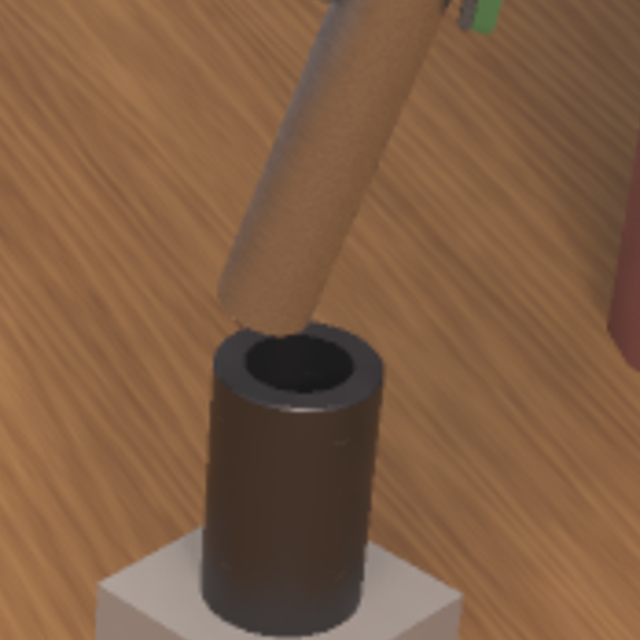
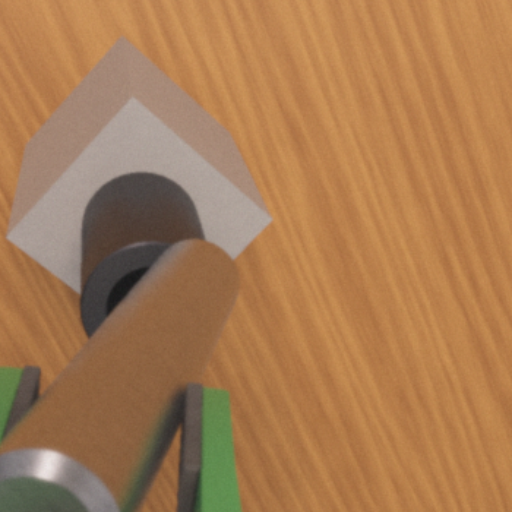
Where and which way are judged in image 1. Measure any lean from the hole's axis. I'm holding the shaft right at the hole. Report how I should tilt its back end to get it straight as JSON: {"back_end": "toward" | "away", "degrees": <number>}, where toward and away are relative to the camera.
{"back_end": "away", "degrees": 8}
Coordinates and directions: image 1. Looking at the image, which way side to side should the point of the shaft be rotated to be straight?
Right
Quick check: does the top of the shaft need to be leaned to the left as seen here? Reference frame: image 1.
Yes.
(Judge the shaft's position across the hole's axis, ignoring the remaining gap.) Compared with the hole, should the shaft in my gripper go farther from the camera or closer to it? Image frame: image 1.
It should go farther from the camera.
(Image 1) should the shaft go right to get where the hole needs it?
yes
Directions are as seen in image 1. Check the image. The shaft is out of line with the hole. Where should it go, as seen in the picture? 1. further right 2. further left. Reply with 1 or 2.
1
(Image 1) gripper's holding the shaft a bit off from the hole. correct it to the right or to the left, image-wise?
to the right
